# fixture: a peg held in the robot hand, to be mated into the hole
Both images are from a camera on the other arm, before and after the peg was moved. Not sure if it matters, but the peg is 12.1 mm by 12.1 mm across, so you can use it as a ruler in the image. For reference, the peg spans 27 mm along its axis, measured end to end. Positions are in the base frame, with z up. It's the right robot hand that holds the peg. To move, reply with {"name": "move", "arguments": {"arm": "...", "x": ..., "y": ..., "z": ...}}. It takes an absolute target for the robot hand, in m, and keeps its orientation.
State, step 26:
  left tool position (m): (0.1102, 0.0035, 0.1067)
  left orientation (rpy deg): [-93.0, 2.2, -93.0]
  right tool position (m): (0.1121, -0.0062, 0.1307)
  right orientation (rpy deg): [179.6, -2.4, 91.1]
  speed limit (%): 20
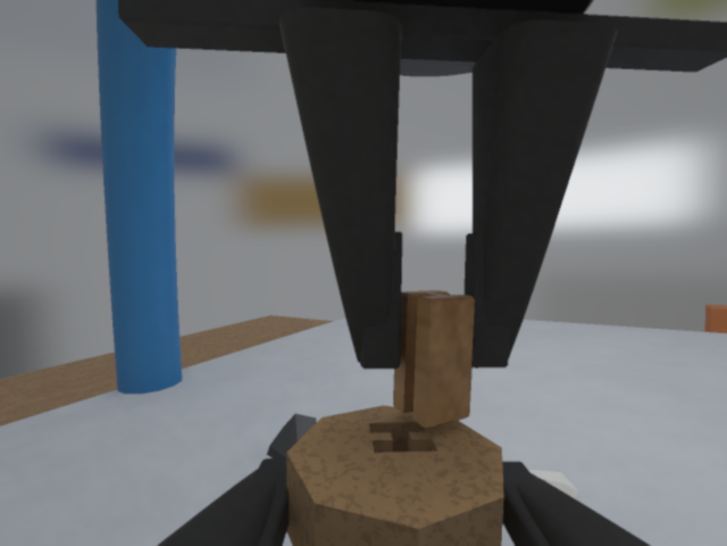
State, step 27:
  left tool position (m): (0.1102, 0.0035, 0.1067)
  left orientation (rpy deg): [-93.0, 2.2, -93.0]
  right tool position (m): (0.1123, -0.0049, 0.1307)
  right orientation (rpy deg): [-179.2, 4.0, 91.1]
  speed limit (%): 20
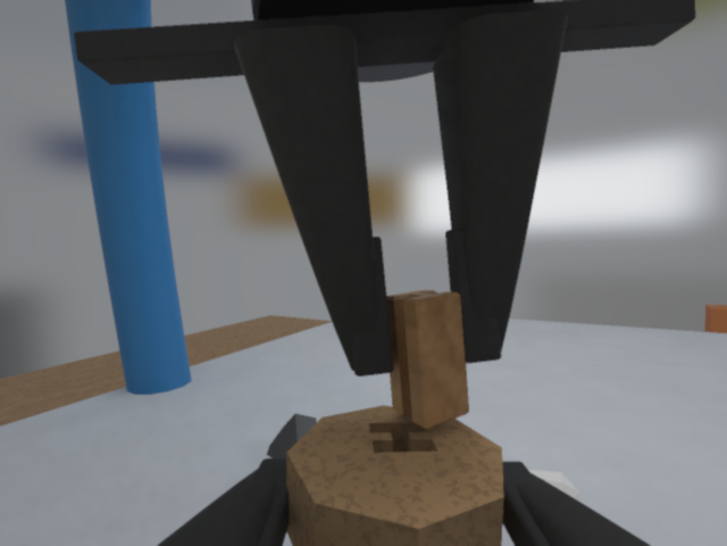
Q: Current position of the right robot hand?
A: (0.1123, -0.0049, 0.1307)

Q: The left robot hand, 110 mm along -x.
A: {"name": "move", "arguments": {"arm": "left", "x": 0.0002, "y": 0.0035, "z": 0.1067}}
